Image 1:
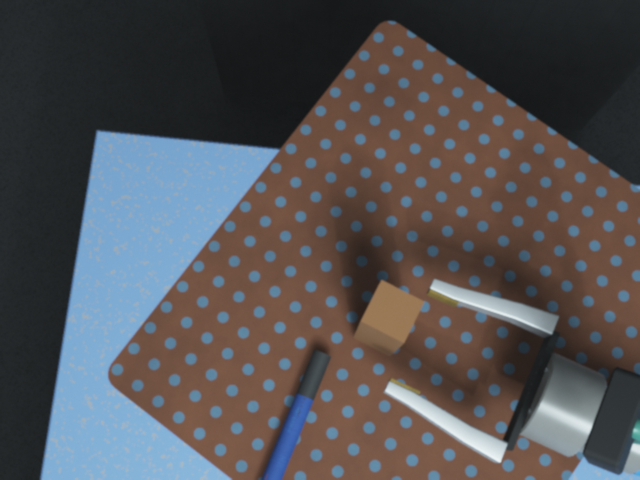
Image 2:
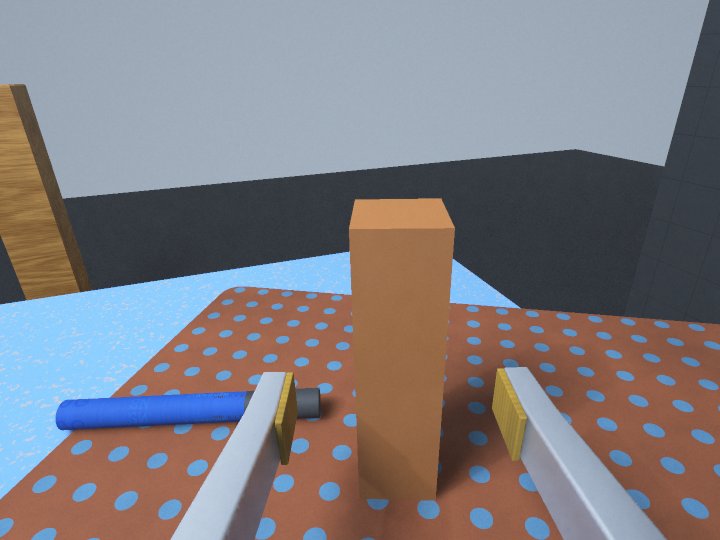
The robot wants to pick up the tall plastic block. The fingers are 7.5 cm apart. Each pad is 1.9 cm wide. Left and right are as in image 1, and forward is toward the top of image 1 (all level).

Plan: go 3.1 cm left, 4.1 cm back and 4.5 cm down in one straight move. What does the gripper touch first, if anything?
The tall plastic block
